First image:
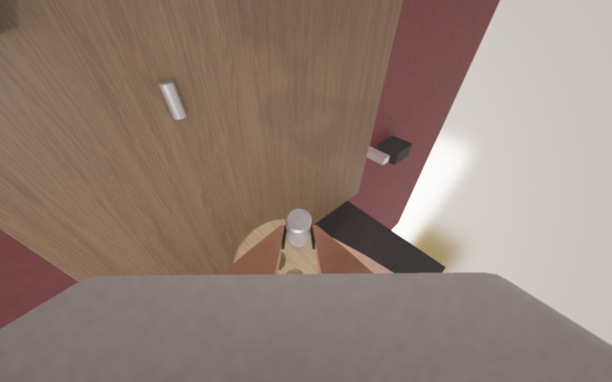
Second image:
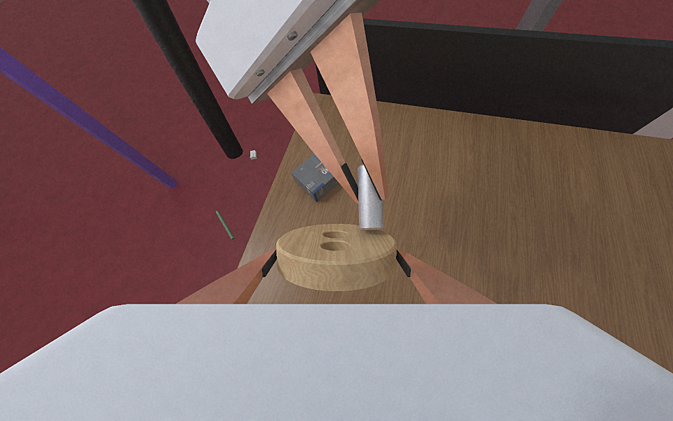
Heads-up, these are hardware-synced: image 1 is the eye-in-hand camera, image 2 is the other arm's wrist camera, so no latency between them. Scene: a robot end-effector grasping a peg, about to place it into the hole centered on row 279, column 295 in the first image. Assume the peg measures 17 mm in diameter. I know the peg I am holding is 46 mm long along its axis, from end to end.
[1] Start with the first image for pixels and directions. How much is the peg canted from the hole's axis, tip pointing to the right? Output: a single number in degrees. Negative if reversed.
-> 13
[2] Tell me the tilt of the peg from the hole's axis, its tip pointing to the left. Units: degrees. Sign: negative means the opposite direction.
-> -13
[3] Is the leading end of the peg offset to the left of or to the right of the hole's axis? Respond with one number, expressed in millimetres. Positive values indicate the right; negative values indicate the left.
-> 1.6
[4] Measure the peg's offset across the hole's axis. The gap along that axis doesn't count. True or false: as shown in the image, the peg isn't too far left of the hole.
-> True
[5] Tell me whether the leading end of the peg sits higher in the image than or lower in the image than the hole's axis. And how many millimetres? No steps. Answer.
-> 33.4 mm higher
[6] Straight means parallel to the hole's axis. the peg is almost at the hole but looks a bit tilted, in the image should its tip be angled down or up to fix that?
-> its tip should be angled up.
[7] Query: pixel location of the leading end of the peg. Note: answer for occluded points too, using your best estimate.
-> (298, 236)
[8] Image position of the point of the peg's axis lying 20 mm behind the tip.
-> (298, 230)
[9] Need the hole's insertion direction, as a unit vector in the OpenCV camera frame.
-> [-0.27, 0.23, 0.93]
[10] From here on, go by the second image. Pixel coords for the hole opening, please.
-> (335, 245)
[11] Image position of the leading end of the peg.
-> (371, 230)
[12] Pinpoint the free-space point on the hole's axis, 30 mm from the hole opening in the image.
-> (335, 196)
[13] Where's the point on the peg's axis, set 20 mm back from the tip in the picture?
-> (370, 201)
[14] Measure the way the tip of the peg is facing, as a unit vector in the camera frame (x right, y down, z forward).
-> [0.02, 0.99, -0.11]
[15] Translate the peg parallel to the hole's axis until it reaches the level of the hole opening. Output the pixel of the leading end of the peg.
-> (371, 234)
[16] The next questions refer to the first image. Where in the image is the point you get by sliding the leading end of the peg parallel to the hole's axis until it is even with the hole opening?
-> (297, 236)
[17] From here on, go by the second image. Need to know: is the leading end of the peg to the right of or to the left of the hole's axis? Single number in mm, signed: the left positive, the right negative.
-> -23.3
